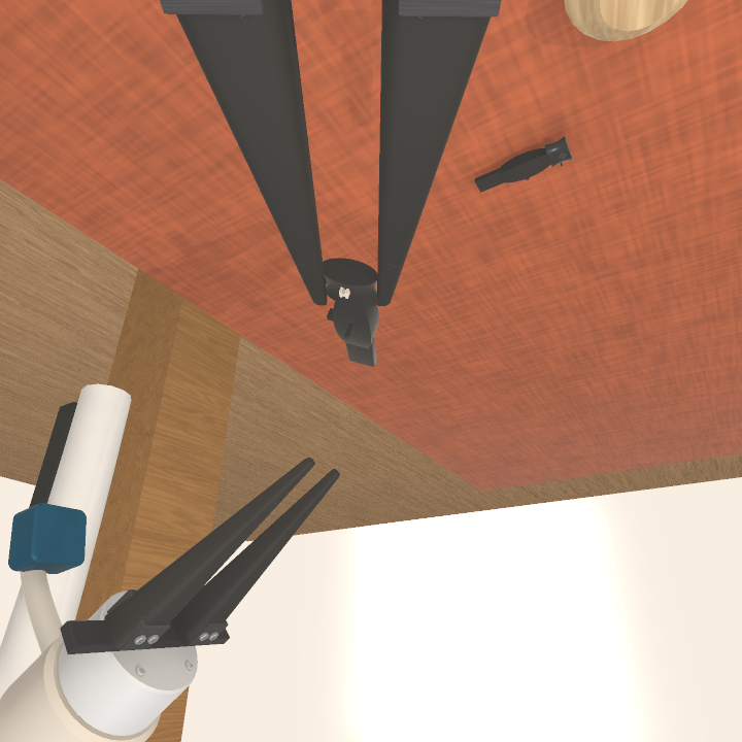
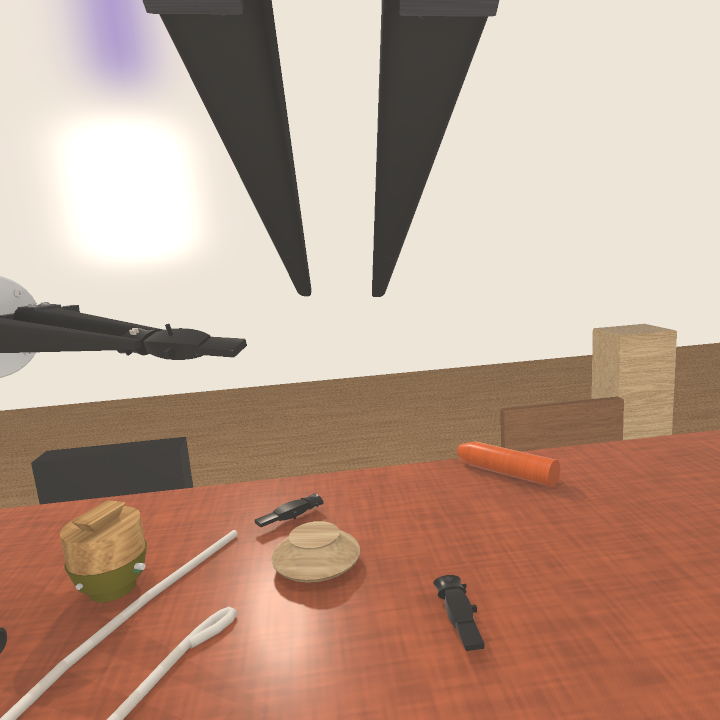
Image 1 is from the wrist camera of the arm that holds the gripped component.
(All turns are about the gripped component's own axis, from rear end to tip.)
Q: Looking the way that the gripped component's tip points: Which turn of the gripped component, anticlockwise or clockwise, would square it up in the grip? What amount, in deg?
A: 17° anticlockwise

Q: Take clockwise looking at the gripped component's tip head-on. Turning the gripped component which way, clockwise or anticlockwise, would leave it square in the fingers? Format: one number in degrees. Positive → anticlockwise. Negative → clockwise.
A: -17

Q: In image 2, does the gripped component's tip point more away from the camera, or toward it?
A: toward

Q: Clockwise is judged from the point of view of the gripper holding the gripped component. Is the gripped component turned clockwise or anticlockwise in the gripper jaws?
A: clockwise
